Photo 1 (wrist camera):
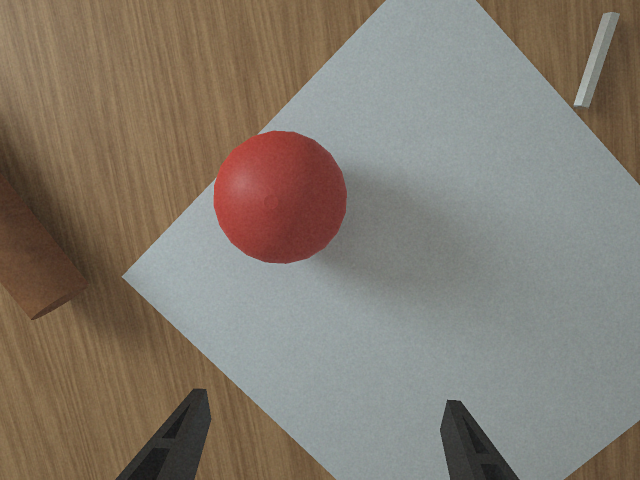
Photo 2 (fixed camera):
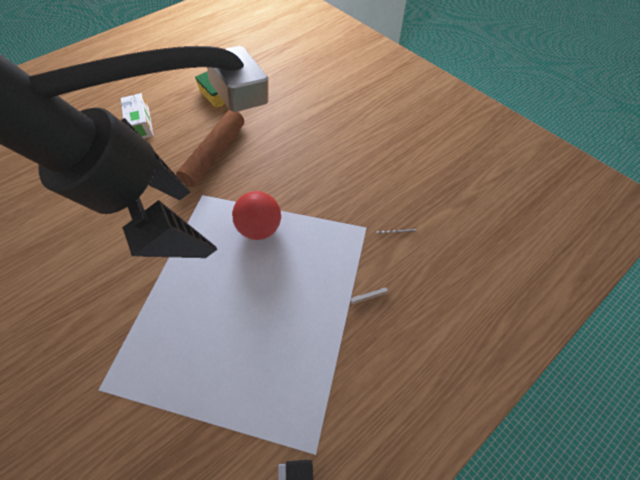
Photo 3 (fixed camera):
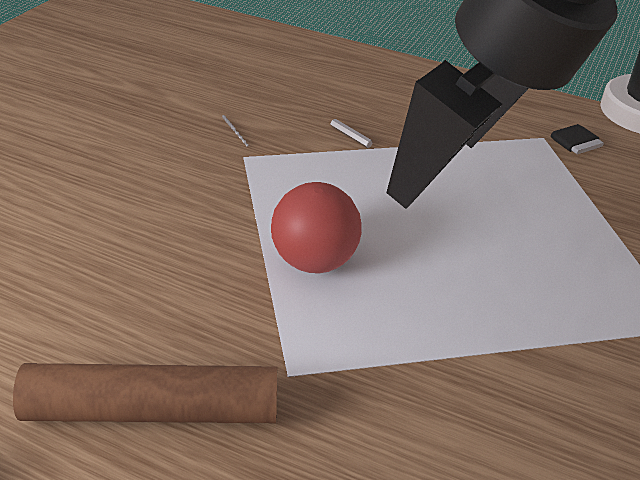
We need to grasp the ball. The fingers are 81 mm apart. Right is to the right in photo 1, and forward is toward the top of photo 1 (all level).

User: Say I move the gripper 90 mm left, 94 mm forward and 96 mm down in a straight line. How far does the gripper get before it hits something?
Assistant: About 83 mm
